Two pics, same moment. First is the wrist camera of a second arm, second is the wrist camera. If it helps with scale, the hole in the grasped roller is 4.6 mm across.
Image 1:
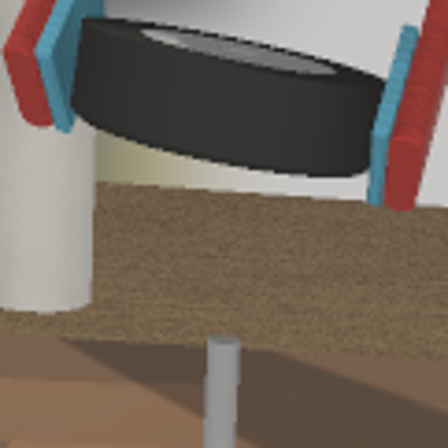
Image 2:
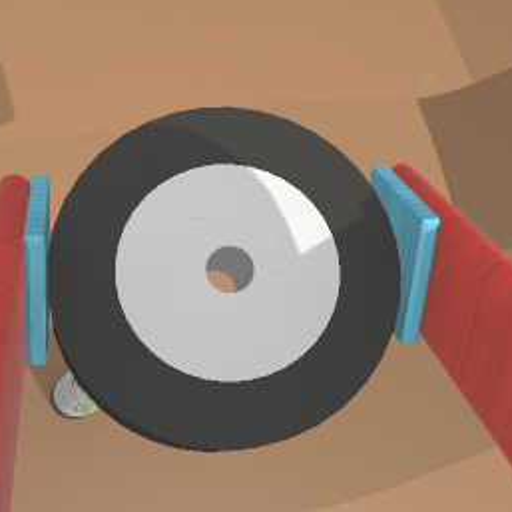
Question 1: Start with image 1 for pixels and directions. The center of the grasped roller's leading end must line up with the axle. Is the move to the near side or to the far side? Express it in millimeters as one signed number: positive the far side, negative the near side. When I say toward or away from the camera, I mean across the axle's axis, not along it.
1
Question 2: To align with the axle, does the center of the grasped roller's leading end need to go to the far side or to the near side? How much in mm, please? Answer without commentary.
far side, 1 mm
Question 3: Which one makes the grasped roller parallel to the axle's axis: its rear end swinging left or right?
left
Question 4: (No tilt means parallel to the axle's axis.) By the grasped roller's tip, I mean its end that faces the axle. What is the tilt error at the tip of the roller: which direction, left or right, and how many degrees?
Left, 7°
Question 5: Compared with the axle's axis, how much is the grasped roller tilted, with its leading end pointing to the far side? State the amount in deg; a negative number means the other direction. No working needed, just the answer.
1
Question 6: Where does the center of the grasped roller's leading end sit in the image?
(224, 139)
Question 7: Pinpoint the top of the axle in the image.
(224, 339)
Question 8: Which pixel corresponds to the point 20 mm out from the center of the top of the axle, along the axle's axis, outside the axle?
(232, 167)
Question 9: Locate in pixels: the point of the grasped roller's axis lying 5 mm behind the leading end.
(232, 94)
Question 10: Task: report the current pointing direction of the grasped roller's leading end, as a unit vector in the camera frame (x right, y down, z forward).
[-0.21, 0.93, 0.29]
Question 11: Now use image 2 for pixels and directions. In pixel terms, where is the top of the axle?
(157, 338)
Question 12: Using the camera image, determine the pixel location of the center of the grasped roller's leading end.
(213, 291)
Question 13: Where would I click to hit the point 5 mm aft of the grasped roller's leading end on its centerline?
(221, 280)
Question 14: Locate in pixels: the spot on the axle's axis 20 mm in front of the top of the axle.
(198, 307)
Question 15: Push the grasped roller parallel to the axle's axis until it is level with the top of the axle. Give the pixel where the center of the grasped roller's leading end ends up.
(162, 330)
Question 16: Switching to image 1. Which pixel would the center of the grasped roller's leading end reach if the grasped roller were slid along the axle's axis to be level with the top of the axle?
(215, 341)
